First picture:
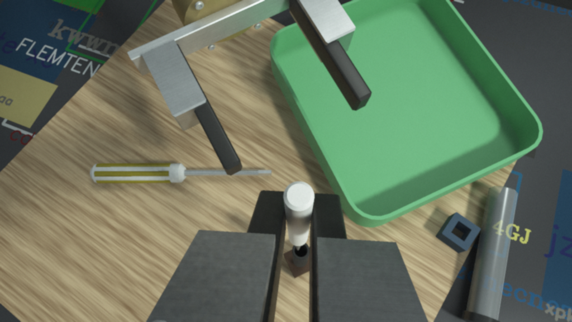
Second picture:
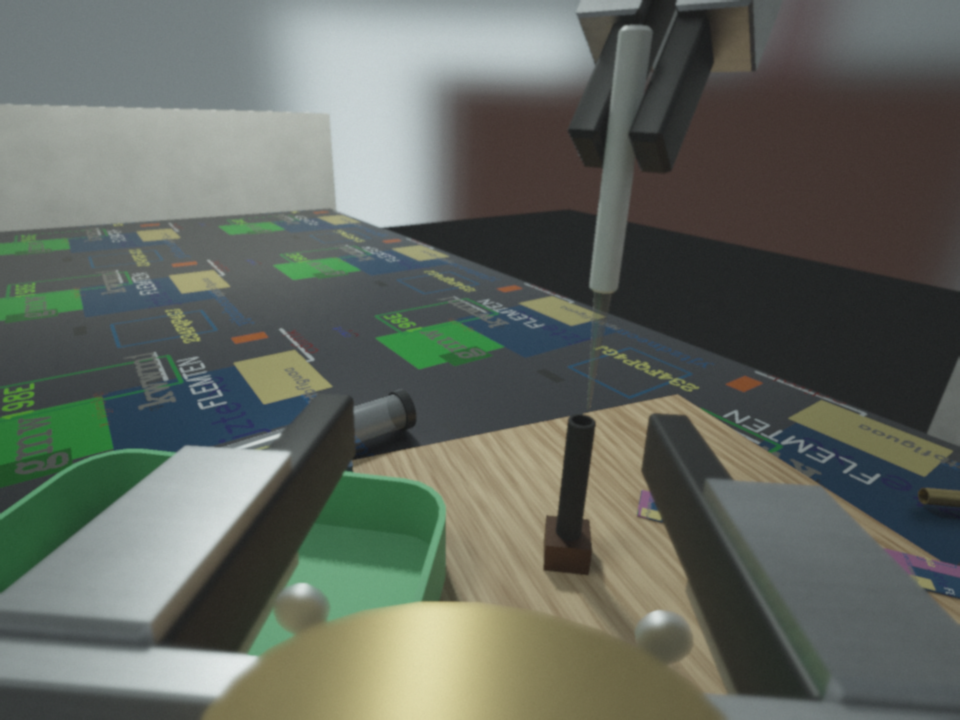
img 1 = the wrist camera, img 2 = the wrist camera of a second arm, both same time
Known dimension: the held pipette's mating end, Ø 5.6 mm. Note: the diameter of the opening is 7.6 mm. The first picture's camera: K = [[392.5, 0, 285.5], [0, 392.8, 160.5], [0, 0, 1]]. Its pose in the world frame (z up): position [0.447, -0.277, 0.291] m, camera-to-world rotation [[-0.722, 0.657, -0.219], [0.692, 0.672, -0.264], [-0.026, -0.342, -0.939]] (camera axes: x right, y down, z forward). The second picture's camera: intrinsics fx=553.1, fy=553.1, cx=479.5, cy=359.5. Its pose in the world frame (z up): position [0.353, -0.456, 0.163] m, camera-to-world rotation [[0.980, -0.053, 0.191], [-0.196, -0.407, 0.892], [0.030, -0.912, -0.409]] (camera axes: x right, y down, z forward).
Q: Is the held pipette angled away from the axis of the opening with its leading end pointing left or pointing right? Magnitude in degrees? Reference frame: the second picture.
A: 0°

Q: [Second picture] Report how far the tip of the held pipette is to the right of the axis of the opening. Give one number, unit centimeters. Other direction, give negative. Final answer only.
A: 0.16

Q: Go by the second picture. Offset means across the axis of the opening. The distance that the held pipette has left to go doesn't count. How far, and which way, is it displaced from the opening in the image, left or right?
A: 1.6 mm right

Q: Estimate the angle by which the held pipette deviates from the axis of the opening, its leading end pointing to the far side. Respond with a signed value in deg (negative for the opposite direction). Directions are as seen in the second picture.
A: 0
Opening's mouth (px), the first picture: (300, 250)
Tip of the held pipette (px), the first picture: (297, 249)
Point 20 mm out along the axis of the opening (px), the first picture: (301, 245)
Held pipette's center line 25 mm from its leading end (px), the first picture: (298, 242)
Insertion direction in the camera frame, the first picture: [0.03, 0.34, 0.94]
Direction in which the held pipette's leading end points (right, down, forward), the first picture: [0.03, 0.34, 0.94]
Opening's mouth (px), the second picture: (581, 420)
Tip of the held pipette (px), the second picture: (588, 409)
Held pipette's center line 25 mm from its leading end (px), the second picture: (596, 343)
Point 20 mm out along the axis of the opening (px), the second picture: (588, 369)
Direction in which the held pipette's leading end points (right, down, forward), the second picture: [-0.03, 0.91, 0.41]
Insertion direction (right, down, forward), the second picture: [-0.03, 0.91, 0.41]
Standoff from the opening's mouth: 0.51 cm
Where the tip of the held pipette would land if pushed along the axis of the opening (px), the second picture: (586, 421)
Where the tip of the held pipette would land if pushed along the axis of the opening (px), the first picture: (297, 250)

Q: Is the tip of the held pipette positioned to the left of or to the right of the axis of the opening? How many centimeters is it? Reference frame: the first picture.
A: Left, 0.17 cm
